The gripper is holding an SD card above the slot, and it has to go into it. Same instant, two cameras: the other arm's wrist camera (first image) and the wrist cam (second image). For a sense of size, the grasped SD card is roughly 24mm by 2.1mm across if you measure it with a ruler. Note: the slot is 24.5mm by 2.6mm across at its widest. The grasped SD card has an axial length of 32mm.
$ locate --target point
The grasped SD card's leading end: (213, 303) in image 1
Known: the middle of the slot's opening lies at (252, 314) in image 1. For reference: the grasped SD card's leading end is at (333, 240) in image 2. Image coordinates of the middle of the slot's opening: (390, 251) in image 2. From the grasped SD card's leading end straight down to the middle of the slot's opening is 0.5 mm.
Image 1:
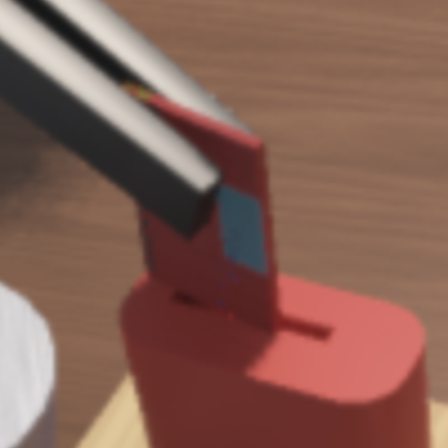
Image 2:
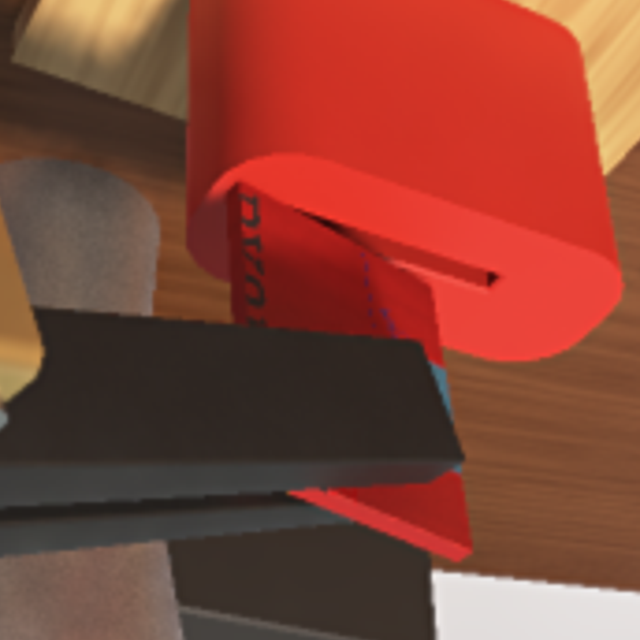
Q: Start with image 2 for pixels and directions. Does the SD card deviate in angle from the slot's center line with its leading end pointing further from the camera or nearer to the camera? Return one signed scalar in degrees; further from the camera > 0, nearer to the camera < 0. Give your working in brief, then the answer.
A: If it were straight, the SD card would be seen about 50° from end-on
It's seen about 46° from end-on
Its tail end leans 50 - 46 = 4° nearer to the camera, so its leading end points further from the camera
So: 4

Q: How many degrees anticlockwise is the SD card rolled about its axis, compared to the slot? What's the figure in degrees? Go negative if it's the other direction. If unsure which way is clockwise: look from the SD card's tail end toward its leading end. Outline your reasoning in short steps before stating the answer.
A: Across its leading end, its midline runs from (232, 184) to (424, 290)
Matched to the slot, that would run from (217, 202) to (441, 274)
So it's rolled about 13° clockwise
So: -13

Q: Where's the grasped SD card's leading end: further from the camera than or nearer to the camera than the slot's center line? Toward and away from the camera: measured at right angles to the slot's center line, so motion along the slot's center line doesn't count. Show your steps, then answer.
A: Image 2: leading end at (333, 240), slot at (390, 251)
Image 1: leading end at (213, 303), slot at (252, 314)
Let g be the gap along the axis, d the offset away from image 2's camera, and s the offset to the right in image 2
s ≈ -5.4 mm
In image 2 it looks -1.4 mm out along the axis: 0.78 g + 0.63 d + 0.01 s = -1.4
In image 1 it looks 2.4 mm out along the axis: 0.73 g - 0.69 d - 0.02 s = 2.4
Solving: g = 0.5 mm, d = -2.8 mm
So: Nearer

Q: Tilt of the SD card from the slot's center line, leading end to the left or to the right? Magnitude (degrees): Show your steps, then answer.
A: Leading end at (333, 240)
30 mm back along its center line: (361, 496)
If it were straight, that would be at (347, 512)
The difference has a component of 15.3 px to the right
At about 11.85 px/mm, that's 15.3 / 11.85 = 1.3 mm
Its tail end leans asin(1.3 / 30) = 2° that way, so its leading end points to the left
So: Left, 2 degrees

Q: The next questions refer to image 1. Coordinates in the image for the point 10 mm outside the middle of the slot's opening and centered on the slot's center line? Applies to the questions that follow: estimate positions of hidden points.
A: (244, 262)

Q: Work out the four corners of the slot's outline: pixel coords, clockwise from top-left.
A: (181, 287), (333, 328), (326, 340), (173, 299)

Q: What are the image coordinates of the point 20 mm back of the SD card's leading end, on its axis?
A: (199, 188)

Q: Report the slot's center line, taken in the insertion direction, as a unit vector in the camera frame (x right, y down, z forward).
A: [0.03, 0.61, 0.79]

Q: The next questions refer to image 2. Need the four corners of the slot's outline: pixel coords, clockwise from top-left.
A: (282, 206), (502, 277), (488, 291), (269, 223)

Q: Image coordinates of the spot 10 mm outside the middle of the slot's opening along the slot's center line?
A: (396, 334)

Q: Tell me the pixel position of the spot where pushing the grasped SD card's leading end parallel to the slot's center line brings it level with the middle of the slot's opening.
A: (333, 235)

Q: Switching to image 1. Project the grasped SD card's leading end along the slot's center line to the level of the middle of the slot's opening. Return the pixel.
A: (214, 305)

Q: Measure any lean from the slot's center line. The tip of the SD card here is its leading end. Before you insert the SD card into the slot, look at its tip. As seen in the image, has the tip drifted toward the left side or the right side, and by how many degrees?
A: The left side, 3 degrees
